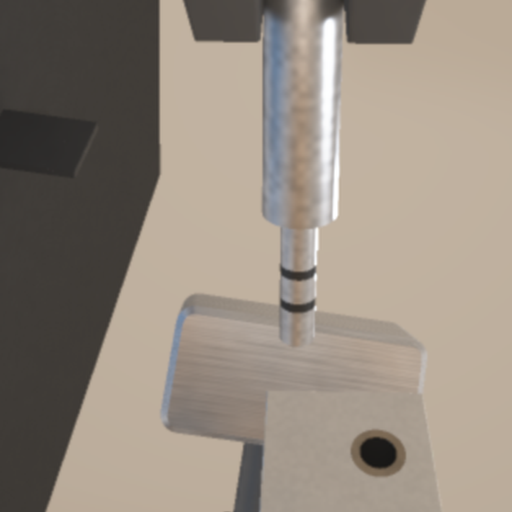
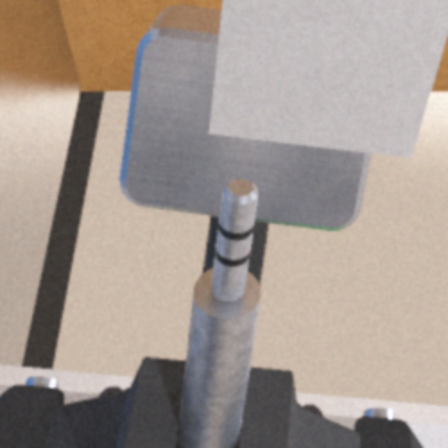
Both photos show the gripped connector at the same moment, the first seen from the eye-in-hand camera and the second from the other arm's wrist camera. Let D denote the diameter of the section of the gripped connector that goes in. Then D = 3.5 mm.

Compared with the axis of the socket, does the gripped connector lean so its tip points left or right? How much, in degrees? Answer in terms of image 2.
left, 1 degree
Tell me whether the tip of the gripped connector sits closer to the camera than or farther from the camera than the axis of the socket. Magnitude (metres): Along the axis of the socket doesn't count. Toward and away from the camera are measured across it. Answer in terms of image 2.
closer, 0.0033 m
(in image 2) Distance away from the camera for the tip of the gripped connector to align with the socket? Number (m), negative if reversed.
0.0033
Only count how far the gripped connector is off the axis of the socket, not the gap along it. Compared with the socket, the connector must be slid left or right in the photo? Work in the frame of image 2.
Right
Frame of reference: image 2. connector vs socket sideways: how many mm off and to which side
8.3 mm, left
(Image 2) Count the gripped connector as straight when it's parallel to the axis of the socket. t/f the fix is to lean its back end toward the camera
false
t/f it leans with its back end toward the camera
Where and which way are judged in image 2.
true
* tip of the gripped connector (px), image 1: (296, 340)
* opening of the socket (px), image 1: (378, 452)
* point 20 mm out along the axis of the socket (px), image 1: (389, 299)
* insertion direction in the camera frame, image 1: [-0.01, 0.91, 0.42]
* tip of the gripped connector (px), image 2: (241, 187)
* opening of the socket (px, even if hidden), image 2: (347, 87)
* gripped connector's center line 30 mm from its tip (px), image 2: (213, 395)
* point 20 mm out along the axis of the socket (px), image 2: (317, 224)
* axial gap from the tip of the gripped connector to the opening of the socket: 0.0124 m
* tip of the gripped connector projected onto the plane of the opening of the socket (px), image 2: (254, 95)
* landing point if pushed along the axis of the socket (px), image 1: (295, 429)
